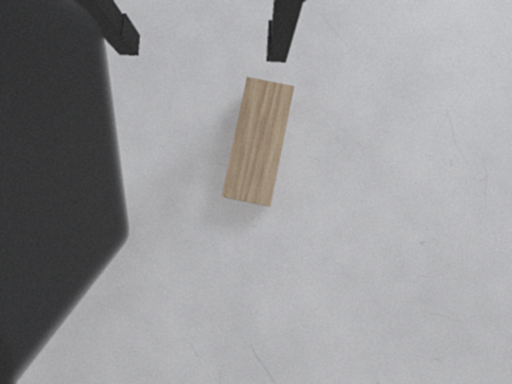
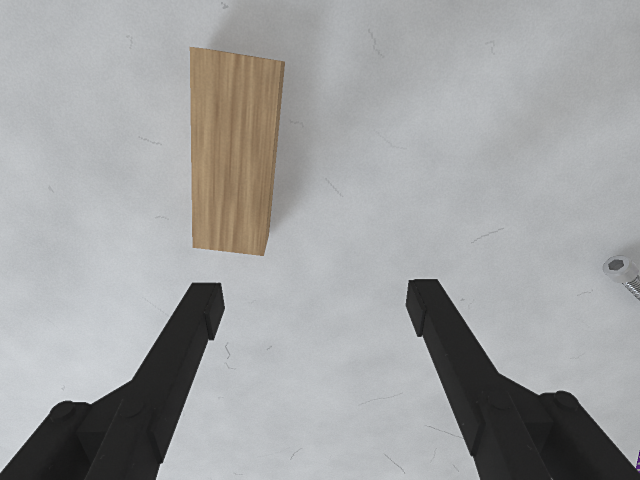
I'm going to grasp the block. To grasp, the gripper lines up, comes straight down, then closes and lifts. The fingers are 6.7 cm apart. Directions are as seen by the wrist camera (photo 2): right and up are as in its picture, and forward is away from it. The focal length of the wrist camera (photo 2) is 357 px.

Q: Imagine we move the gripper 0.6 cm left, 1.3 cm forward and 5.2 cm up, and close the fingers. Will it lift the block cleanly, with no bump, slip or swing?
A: No.

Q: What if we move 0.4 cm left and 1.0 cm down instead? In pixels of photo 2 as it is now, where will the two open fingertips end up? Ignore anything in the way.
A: (211, 322) and (395, 318)

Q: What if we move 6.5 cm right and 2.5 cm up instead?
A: (401, 225) and (583, 223)
